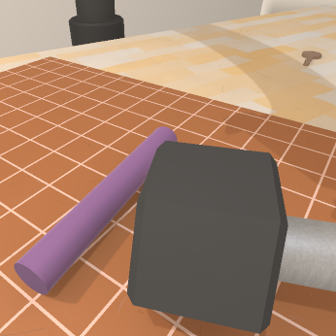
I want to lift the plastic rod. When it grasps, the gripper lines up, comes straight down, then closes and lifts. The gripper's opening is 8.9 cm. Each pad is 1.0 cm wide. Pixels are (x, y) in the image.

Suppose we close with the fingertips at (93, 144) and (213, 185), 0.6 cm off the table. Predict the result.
It's held firmly, and lifts cleanly.
